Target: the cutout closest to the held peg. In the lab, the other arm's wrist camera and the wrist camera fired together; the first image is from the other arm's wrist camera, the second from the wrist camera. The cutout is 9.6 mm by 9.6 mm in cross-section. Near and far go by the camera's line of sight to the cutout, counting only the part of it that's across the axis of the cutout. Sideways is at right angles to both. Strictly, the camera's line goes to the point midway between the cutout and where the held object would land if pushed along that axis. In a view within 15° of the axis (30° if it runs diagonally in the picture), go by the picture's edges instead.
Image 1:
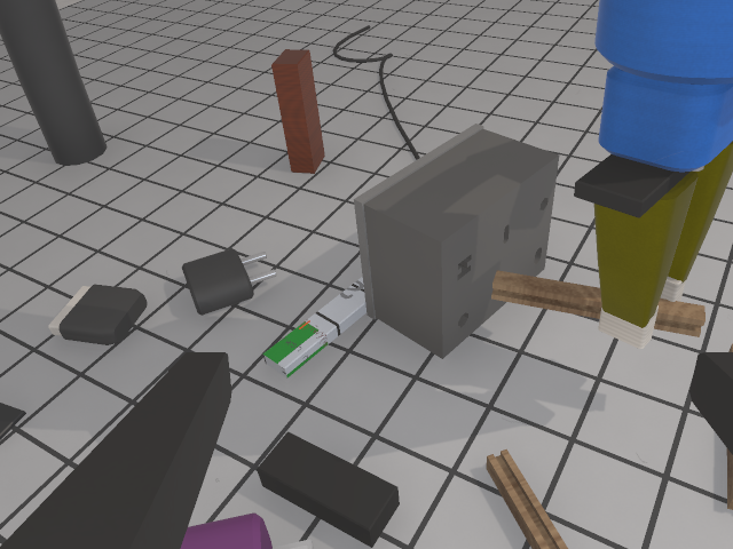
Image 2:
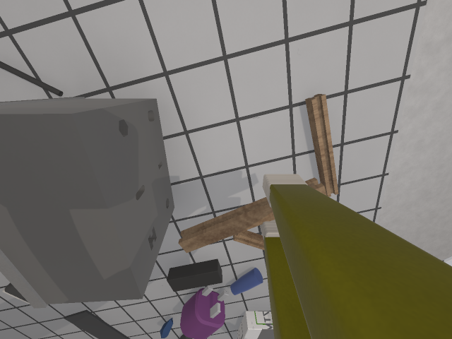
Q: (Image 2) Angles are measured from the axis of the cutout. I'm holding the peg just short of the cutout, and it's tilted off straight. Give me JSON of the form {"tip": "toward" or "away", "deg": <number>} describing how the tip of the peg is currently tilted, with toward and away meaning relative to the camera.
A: {"tip": "away", "deg": 18}

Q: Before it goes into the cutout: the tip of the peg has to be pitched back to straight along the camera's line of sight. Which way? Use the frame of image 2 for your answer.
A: Toward the lens

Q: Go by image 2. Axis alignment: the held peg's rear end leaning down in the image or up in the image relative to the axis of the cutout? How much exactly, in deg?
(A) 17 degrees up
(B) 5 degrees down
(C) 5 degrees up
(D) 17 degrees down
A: A

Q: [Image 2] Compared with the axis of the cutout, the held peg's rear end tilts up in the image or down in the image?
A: Up

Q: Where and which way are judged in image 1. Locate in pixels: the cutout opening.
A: (464, 267)

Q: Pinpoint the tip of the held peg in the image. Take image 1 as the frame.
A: (494, 284)

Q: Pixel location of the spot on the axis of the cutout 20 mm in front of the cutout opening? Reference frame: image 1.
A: (500, 285)

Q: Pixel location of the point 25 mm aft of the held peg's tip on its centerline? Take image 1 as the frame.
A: (552, 294)

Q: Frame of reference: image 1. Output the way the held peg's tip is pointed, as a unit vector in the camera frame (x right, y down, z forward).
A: [-0.94, -0.18, 0.29]

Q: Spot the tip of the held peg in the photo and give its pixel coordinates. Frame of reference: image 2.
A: (183, 241)

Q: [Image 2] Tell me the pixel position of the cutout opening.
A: (152, 238)

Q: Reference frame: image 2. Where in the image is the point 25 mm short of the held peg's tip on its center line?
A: (221, 227)

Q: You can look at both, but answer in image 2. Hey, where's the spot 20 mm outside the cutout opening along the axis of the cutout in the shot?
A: (186, 236)

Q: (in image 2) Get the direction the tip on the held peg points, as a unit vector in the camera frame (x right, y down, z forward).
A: [-0.91, 0.40, 0.13]

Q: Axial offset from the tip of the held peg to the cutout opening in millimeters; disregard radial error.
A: 18.3 mm

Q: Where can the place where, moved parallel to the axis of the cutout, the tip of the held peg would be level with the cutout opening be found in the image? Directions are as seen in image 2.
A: (152, 243)

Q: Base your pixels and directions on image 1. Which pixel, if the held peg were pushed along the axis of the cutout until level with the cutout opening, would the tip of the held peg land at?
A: (461, 267)

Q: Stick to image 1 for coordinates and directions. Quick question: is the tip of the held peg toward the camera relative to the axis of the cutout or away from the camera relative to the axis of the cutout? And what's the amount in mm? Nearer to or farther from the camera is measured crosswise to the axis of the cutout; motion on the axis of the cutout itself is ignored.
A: Toward, 2.7 mm

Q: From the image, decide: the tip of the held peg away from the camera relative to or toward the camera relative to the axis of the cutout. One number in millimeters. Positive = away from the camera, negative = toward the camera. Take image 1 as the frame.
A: -2.7

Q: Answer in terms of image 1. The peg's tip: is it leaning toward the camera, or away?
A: toward

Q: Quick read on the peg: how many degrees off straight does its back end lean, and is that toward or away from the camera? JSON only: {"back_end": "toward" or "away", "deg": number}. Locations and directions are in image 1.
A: {"back_end": "away", "deg": 18}
